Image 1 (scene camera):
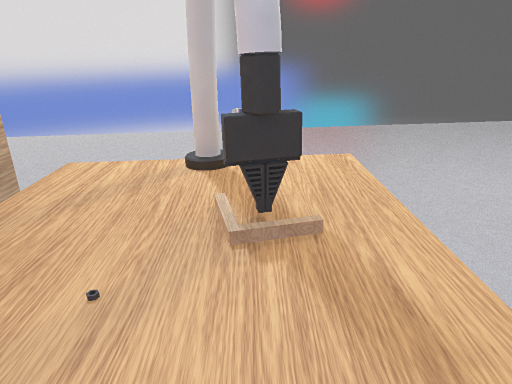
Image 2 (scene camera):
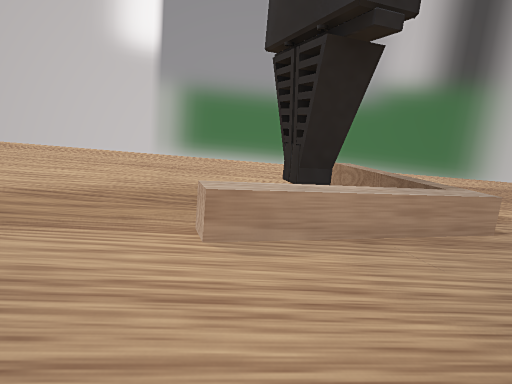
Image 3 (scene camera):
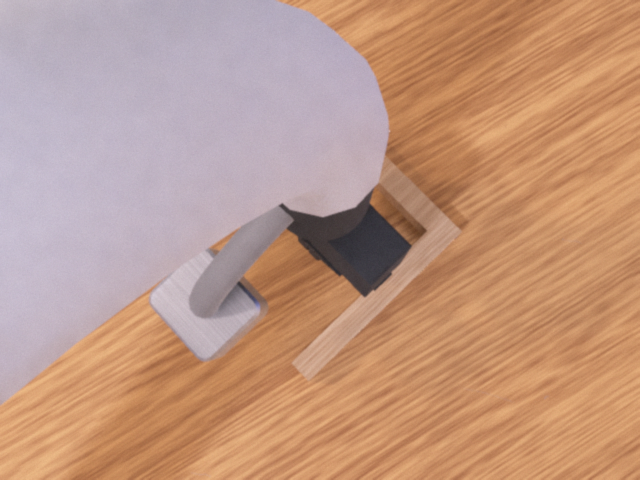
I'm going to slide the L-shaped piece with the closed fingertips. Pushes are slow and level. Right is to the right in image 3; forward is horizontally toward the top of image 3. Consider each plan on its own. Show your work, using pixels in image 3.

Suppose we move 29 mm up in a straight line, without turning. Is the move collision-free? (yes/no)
Path of the gripper's tip: [319, 239] to [319, 231]
Height above the table: 11 mm to 39 mm
Nothing is in the way.
Answer: yes

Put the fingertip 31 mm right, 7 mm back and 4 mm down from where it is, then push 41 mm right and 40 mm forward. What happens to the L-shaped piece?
Center of mass: [377, 240]
Path: [371, 252] to [439, 187]
Looking along the push, its line passes 2 mm right of the center of mass.
That leaves almost no lever to turn it.
Answer: It slides along with almost no turn.
